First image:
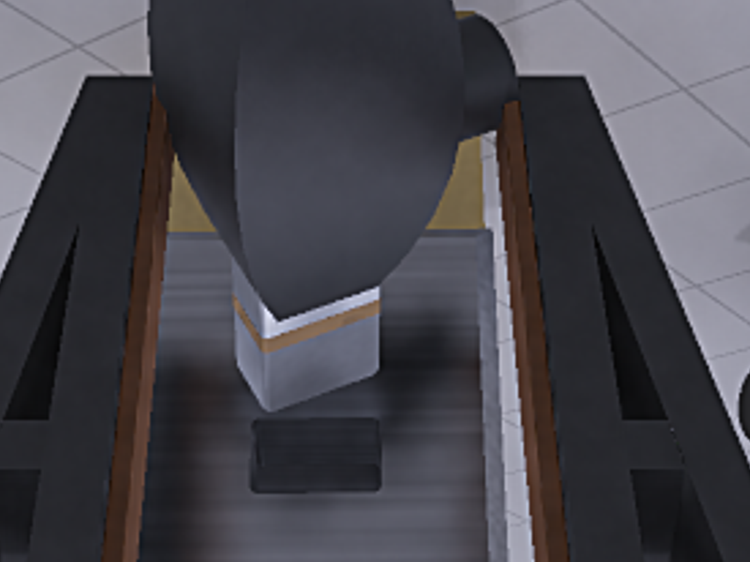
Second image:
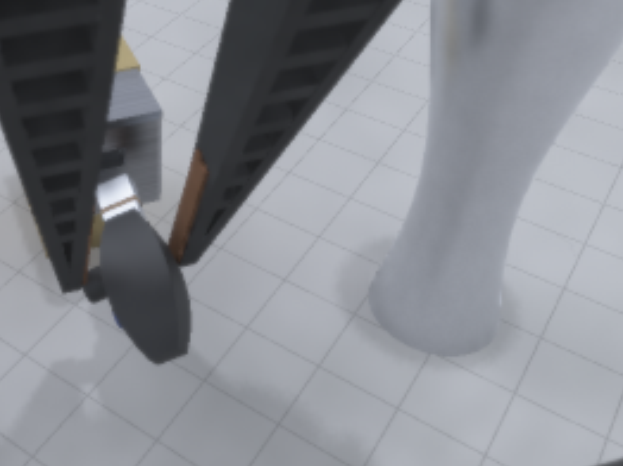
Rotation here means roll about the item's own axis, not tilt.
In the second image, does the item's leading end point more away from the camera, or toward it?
away
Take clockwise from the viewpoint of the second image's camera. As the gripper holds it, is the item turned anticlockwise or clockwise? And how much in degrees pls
anticlockwise, 26°
